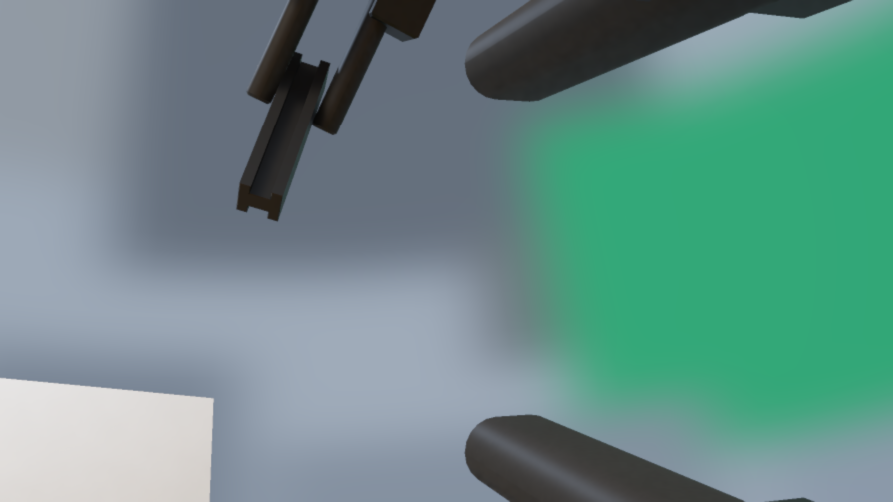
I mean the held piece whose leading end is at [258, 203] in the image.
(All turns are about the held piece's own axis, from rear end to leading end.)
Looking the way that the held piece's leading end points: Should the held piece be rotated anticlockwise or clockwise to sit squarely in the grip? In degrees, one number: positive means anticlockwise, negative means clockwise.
+13

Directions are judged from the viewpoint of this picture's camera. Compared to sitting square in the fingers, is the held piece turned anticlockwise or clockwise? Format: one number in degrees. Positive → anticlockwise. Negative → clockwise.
+13
